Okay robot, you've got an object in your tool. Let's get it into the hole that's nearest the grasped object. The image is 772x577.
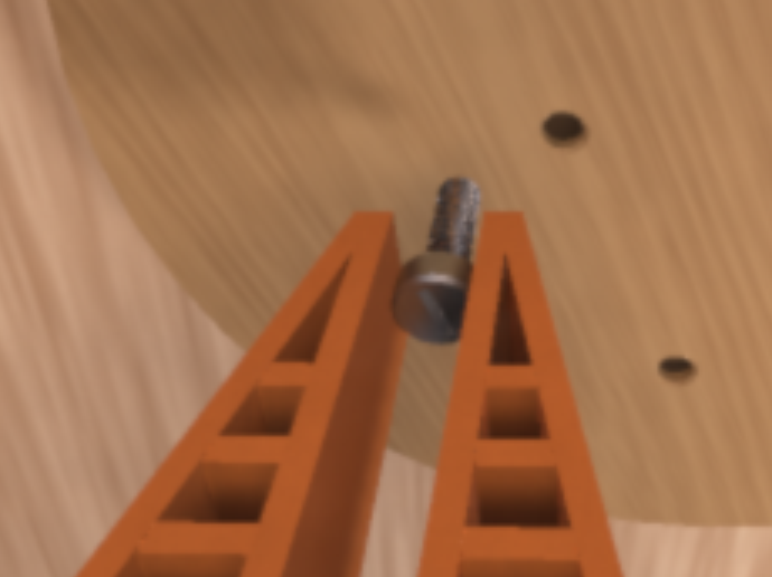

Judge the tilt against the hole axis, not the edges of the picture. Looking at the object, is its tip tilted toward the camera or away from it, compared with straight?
away
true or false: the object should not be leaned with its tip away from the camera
true
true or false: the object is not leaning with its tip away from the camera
false
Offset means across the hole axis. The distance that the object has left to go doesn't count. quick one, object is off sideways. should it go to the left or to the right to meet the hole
to the right
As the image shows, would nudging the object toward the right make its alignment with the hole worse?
No
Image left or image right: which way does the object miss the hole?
Image left
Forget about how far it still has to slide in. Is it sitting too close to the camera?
No
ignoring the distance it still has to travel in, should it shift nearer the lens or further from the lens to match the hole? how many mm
nearer the lens, 2.0 mm
